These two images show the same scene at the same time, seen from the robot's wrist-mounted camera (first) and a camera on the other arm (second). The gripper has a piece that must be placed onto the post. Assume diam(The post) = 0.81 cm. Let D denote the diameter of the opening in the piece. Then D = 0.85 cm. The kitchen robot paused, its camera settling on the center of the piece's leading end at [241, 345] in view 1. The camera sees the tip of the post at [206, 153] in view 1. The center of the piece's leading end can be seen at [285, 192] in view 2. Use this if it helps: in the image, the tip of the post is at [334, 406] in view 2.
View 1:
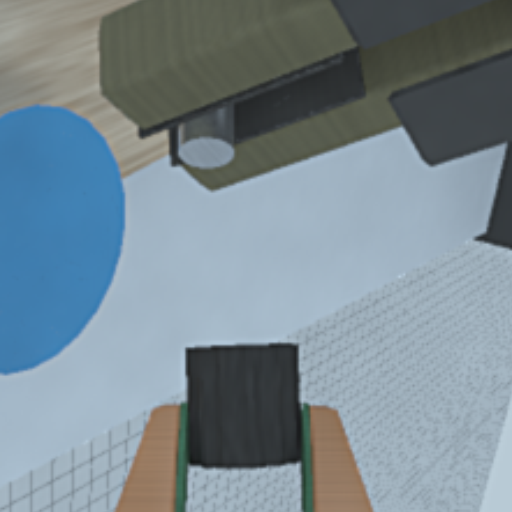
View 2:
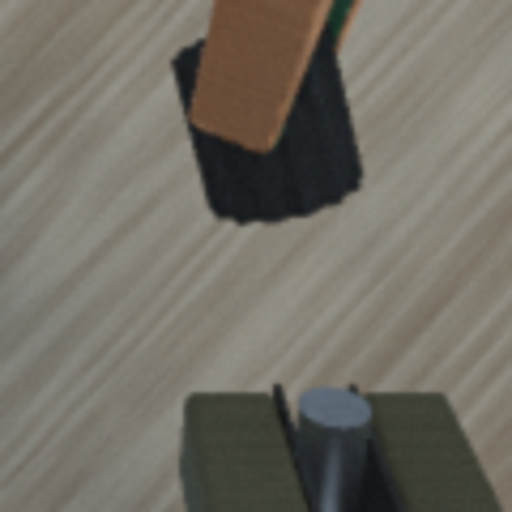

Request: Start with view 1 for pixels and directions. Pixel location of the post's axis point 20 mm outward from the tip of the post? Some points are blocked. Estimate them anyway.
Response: [206, 278]

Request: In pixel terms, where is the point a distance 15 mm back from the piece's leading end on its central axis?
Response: [245, 449]

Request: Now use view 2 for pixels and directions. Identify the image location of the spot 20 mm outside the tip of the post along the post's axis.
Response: [353, 251]

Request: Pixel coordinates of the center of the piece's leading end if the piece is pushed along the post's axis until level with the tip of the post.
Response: [263, 412]

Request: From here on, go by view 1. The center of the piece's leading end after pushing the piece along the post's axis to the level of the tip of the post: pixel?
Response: [239, 177]

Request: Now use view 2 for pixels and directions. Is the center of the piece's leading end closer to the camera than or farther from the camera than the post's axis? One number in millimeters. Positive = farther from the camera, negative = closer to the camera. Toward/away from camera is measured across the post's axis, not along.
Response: -3.4

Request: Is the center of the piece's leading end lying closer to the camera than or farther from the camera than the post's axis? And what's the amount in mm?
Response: Closer, 3.4 mm

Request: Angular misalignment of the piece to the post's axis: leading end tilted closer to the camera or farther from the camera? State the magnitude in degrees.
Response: Closer, 2°
